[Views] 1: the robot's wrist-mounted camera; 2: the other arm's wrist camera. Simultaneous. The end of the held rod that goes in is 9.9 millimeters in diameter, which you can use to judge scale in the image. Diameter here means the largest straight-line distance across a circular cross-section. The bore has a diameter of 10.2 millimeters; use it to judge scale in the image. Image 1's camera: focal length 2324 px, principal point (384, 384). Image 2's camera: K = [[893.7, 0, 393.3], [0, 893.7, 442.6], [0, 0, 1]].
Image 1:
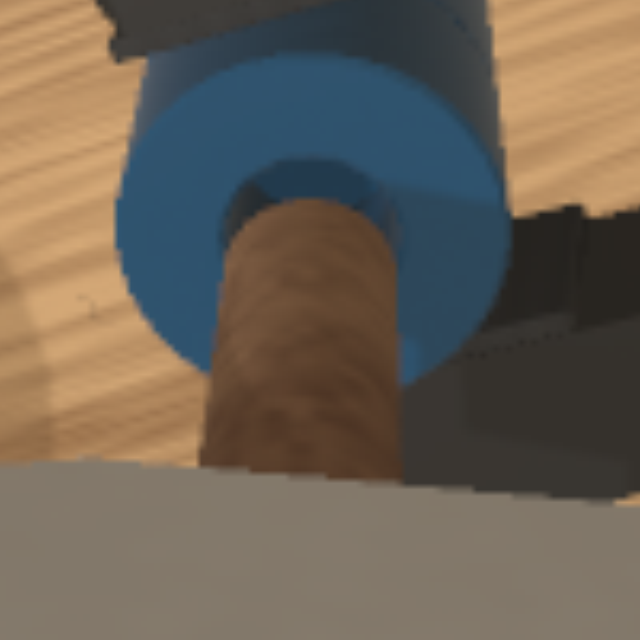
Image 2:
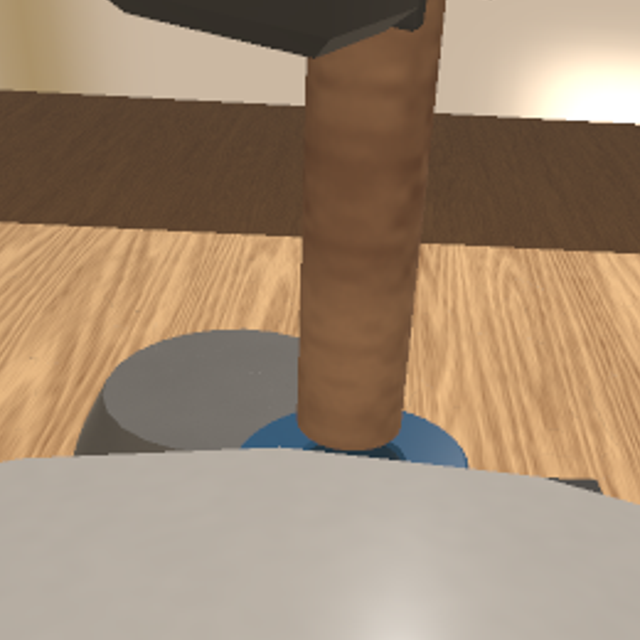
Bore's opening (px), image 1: (313, 239)
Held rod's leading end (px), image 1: (310, 278)
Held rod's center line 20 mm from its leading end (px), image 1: (301, 447)
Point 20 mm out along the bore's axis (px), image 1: (304, 423)
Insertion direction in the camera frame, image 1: [0.00, -0.53, 0.85]
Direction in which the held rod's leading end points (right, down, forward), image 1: [-0.01, -0.46, 0.89]
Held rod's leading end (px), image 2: (349, 420)
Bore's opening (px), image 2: (349, 462)
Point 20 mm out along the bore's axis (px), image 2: (345, 269)
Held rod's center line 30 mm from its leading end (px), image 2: (370, 91)
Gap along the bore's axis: 5 mm
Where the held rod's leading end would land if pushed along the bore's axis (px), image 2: (350, 462)
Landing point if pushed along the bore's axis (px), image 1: (312, 239)

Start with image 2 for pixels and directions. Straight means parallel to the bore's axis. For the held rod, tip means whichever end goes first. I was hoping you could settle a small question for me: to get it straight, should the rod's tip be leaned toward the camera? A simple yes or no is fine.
Yes

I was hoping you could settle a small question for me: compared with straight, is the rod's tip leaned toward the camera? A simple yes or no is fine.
No

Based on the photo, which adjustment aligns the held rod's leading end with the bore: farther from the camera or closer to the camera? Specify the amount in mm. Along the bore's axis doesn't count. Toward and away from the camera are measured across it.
0 mm

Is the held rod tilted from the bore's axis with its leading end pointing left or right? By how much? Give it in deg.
Left, 4°

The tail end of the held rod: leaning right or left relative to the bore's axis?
Right
